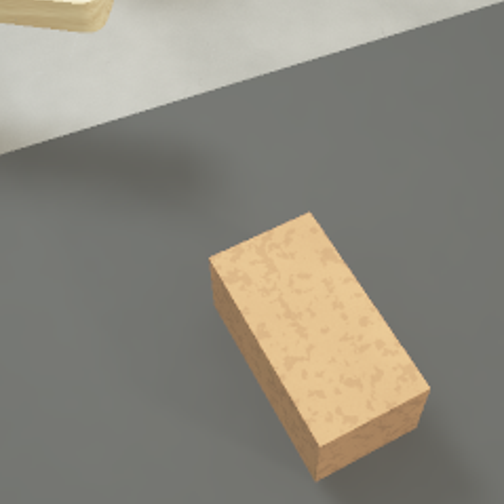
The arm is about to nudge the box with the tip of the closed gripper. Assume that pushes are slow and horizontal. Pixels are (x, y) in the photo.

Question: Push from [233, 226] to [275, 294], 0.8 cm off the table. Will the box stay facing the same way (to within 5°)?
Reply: Yes
